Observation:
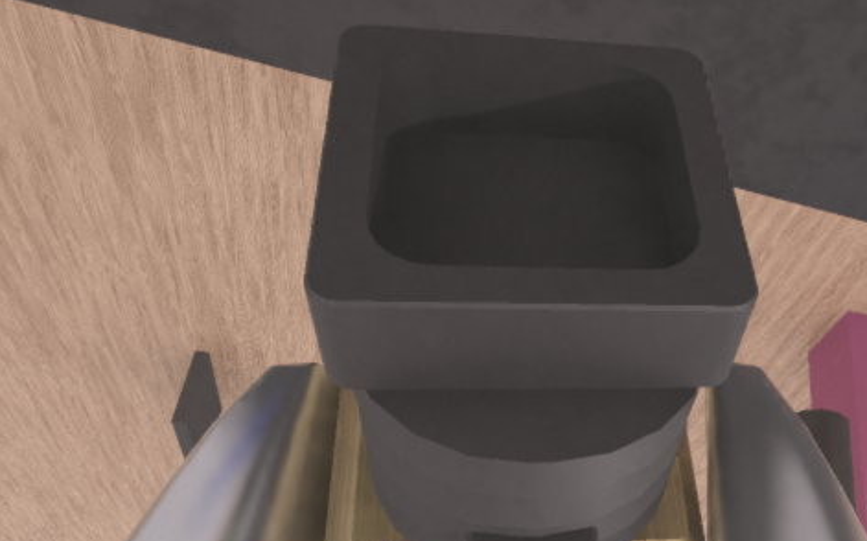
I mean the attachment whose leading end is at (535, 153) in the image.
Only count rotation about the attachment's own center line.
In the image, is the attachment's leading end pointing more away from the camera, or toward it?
Toward
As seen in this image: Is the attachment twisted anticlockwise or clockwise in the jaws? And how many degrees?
8° anticlockwise
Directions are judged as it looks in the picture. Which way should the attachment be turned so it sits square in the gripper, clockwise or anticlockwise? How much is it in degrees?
8° clockwise
